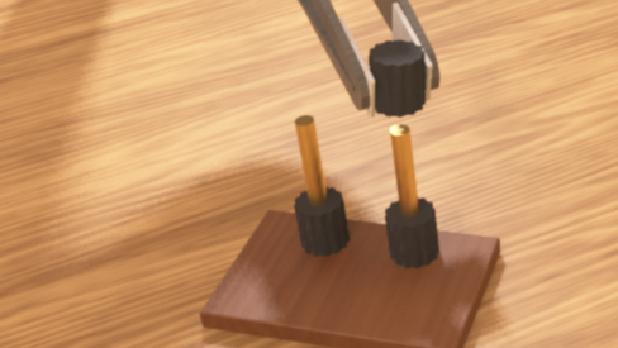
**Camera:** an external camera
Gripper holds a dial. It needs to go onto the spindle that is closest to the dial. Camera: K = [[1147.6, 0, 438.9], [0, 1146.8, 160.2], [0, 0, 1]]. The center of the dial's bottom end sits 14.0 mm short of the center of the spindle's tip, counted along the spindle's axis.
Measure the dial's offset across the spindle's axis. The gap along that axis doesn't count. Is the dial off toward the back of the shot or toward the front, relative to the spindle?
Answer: Toward the front
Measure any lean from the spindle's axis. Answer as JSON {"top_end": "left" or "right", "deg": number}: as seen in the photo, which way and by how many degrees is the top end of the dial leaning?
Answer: {"top_end": "right", "deg": 5}
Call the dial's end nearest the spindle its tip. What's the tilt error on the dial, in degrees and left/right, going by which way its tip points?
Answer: 5° left
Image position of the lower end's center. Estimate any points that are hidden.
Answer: (397, 103)
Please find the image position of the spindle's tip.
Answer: (399, 129)
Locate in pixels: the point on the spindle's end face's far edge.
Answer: (399, 124)
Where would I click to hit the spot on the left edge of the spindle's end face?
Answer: (389, 131)
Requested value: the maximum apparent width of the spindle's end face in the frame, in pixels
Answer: 20
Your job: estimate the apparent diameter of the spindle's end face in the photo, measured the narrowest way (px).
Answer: 11
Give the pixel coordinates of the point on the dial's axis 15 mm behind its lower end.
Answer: (396, 70)
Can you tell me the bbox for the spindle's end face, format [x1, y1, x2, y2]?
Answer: [389, 124, 409, 135]
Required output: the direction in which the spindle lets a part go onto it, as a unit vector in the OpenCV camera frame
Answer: [0.08, 0.82, 0.57]
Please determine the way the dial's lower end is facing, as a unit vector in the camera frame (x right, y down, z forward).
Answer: [0.00, 0.84, 0.54]
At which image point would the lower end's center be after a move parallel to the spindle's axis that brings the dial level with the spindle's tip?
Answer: (401, 132)
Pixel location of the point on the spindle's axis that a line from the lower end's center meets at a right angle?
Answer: (396, 100)
